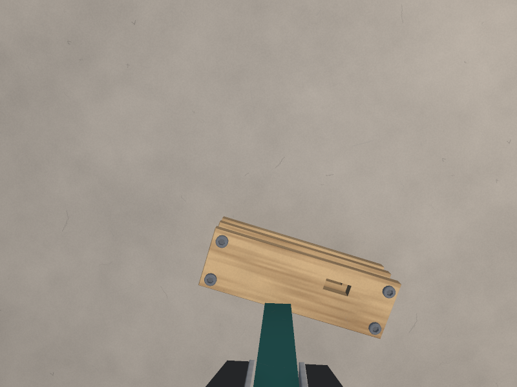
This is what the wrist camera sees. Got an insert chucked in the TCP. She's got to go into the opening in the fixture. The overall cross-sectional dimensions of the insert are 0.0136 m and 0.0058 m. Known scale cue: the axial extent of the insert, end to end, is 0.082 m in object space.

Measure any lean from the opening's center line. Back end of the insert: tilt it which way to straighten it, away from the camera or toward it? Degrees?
Away from the camera, 8°
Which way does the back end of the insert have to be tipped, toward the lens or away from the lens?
Away from the lens
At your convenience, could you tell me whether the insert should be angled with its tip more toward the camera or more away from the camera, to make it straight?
Toward
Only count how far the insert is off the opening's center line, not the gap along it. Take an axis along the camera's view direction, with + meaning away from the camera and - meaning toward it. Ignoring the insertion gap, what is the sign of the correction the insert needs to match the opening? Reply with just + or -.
-
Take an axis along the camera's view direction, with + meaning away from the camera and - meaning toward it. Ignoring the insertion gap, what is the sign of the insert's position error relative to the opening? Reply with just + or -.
+
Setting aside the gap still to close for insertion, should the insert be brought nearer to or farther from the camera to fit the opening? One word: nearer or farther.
nearer
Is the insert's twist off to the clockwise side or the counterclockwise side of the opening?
counterclockwise
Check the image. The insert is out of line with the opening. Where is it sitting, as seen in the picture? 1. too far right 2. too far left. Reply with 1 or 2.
2
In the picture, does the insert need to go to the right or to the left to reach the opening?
It needs to go to the right.
